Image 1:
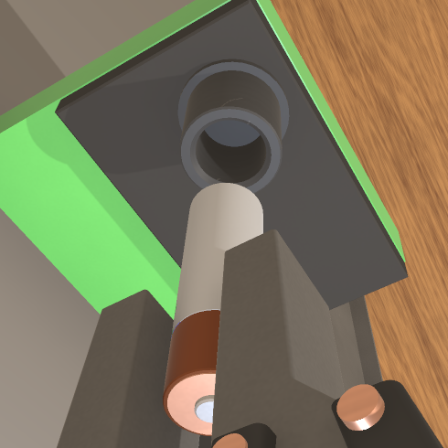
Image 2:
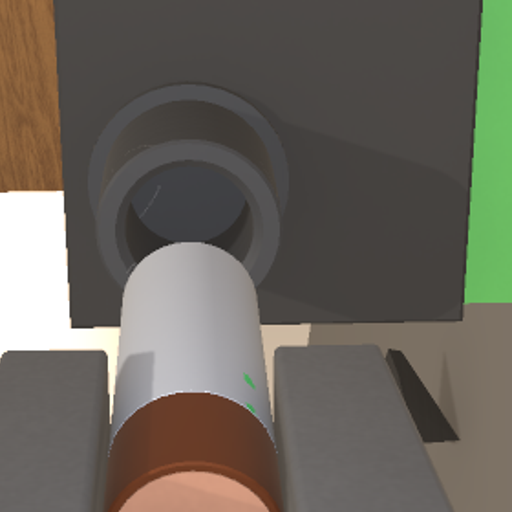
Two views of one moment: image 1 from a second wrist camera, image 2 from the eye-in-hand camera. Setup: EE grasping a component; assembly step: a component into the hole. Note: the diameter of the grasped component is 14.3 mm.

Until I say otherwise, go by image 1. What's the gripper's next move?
It's lined up and straight, so guide it straight in.
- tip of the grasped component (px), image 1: [226, 213]
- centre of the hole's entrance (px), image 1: [230, 155]
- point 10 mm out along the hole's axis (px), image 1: [229, 178]
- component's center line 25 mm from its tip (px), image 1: [220, 294]
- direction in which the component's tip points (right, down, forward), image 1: [-0.01, -0.62, 0.78]
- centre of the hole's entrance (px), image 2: [189, 232]
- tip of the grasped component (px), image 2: [189, 304]
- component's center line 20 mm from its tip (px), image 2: [191, 383]
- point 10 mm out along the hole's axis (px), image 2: [189, 260]
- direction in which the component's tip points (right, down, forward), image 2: [0.01, -0.41, 0.91]
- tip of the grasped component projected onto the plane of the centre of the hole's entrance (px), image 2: [188, 232]
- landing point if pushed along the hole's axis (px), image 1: [230, 154]
